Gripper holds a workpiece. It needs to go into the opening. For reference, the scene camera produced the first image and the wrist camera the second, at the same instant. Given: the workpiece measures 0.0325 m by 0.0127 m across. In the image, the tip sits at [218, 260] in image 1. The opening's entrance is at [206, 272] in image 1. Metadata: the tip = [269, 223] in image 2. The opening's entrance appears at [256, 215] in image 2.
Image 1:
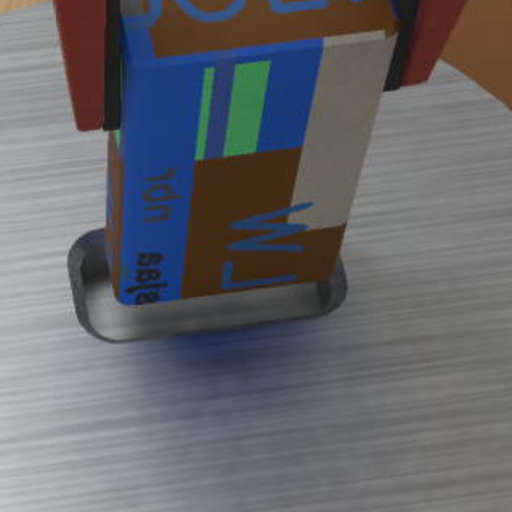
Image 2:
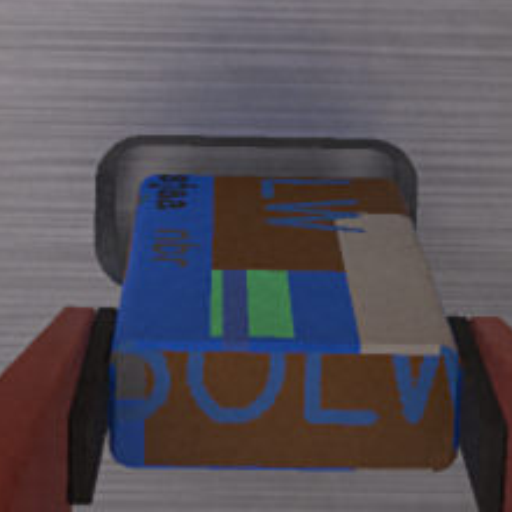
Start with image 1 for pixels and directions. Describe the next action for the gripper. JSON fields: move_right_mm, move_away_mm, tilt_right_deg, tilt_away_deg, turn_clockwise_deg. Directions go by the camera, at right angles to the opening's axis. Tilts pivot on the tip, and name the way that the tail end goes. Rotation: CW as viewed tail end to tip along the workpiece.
{"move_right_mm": -1.5, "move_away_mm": -0.5, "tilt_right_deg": 0, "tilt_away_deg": 0, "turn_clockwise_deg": 0}

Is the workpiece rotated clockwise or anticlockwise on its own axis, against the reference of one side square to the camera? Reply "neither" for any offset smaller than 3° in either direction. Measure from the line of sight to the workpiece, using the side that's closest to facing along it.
Anticlockwise
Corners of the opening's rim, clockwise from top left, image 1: [76, 242], [315, 211], [340, 303], [93, 335]
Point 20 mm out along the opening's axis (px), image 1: [219, 184]
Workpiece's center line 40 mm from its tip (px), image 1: [247, 62]
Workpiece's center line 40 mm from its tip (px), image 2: [281, 367]
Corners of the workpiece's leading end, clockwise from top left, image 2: [144, 177], [396, 182], [392, 269], [143, 265]
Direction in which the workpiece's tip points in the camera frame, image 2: [-0.02, -0.18, 0.98]
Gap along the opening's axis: 2.7 mm
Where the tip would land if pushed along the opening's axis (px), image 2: [268, 216]
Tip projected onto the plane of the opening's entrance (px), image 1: [217, 271]
